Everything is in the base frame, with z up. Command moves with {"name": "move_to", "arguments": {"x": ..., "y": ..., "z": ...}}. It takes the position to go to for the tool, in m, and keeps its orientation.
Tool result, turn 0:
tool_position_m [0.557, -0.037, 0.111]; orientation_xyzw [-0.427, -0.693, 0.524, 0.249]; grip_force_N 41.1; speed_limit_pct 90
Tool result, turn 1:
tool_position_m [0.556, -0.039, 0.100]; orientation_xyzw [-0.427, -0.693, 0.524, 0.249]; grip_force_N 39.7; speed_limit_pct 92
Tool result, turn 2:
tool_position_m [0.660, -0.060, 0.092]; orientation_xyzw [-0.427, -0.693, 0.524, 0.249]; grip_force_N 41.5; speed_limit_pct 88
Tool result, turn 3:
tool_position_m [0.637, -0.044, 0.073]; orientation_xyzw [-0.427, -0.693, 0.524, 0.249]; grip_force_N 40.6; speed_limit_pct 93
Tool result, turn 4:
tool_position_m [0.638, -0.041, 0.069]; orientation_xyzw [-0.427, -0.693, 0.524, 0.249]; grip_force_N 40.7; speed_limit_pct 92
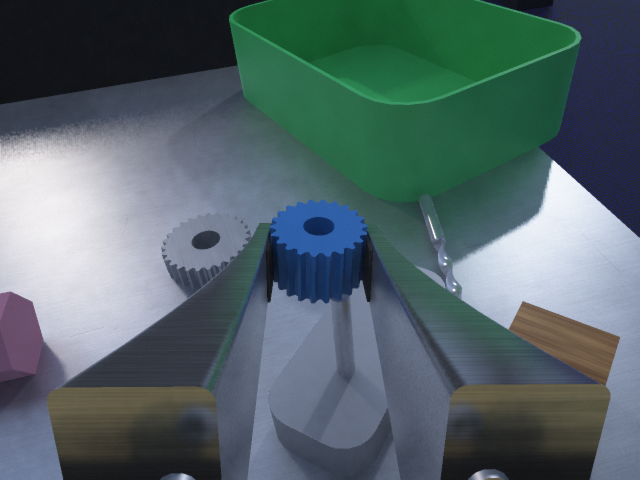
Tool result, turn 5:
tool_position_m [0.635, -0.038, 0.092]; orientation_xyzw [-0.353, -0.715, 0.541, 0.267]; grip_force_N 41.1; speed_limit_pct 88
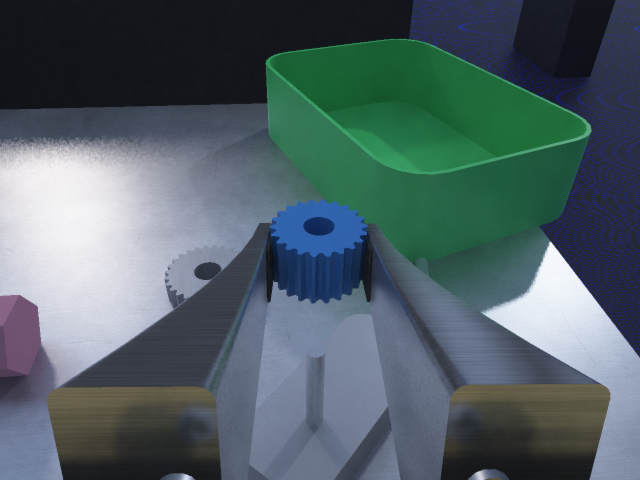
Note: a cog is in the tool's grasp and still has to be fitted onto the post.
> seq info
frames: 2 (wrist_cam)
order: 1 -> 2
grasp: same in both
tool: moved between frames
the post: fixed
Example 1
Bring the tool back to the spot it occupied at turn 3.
{"name": "move_to", "arguments": {"x": 0.637, "y": -0.044, "z": 0.073}}

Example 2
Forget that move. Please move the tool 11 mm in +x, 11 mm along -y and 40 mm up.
{"name": "move_to", "arguments": {"x": 0.646, "y": -0.049, "z": 0.132}}
